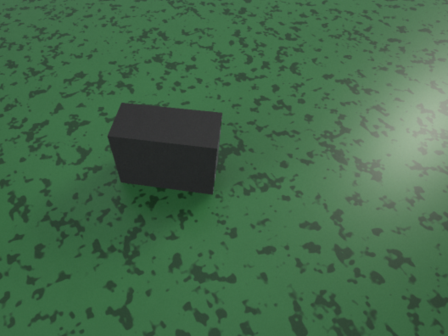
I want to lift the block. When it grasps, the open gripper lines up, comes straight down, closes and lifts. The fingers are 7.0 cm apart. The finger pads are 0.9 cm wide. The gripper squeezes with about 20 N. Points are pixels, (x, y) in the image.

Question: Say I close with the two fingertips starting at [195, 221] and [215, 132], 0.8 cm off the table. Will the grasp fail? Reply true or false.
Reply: false
